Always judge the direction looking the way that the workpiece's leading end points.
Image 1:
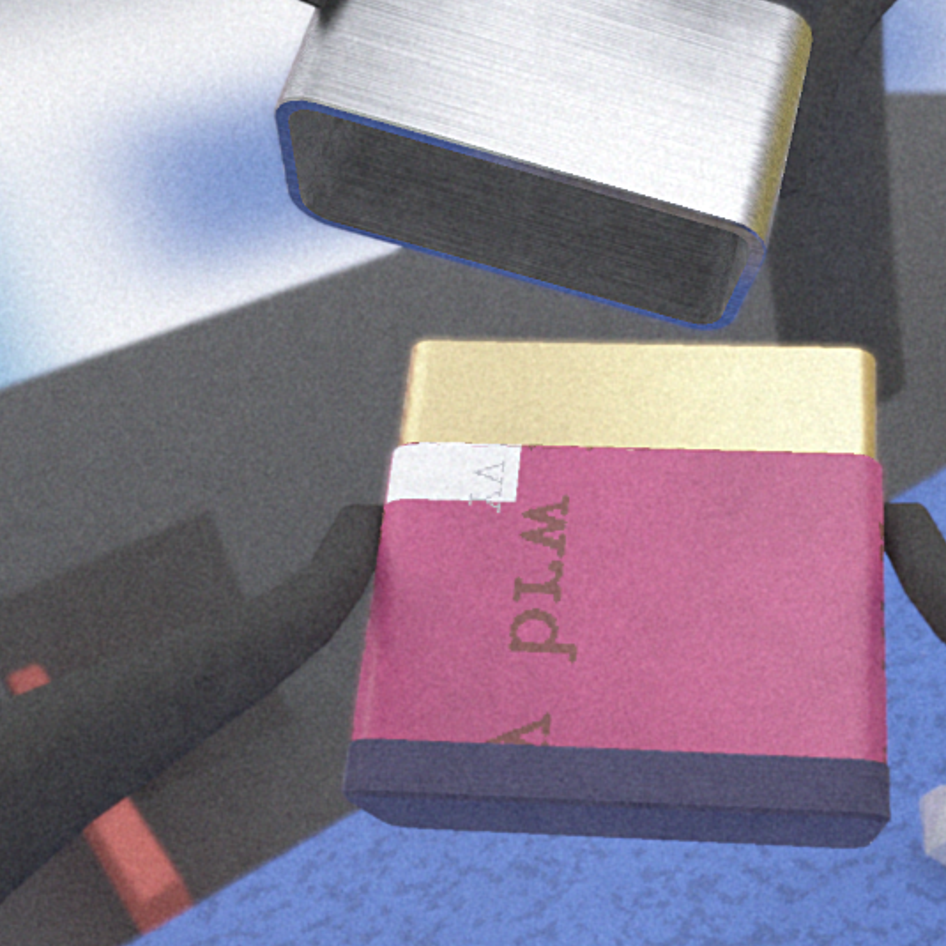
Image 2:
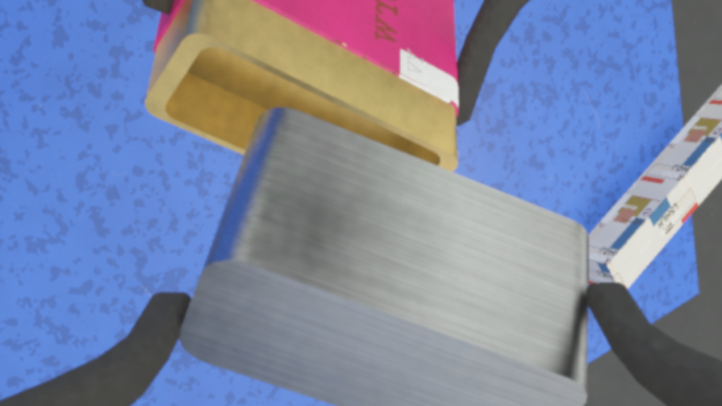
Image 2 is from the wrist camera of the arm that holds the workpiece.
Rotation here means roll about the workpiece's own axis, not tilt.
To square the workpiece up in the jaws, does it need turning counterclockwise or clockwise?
Counterclockwise
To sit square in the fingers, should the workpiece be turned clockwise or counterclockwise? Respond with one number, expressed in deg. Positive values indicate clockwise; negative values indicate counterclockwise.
-22
